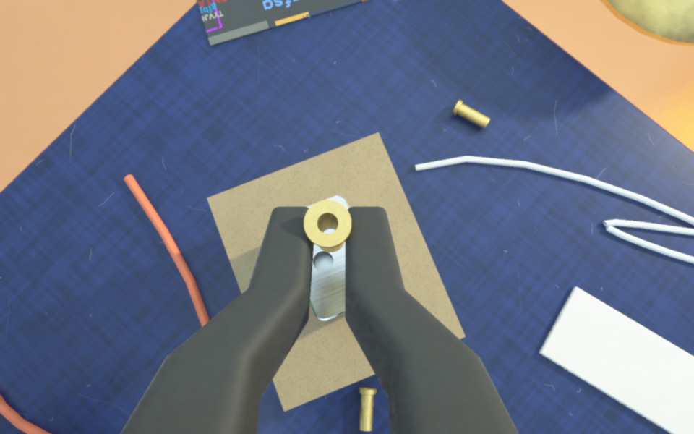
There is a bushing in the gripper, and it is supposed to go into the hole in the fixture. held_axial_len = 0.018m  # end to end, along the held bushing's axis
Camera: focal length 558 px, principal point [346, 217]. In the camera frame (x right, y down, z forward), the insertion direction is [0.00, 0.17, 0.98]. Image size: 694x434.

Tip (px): [330, 237]
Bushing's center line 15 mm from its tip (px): [328, 225]
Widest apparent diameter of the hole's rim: 21 px
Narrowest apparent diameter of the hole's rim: 20 px
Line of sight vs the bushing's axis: 8 deg
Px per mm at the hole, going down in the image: 3.3
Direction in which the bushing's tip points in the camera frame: [0.00, 0.17, 0.98]

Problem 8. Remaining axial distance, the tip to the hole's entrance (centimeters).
Hard to tell from nearly end-on: roughly 5.00 to 6.80 cm. A side view would settle it.
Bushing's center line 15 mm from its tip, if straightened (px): [328, 225]
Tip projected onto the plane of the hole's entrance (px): [336, 263]

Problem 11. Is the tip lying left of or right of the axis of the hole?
Right

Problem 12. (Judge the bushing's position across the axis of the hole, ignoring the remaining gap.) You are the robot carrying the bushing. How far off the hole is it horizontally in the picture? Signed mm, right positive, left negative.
+3.9 mm

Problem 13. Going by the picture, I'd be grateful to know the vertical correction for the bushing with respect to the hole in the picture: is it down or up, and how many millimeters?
Up, 0.8 mm

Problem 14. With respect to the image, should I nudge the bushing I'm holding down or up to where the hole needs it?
up
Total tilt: 0 deg
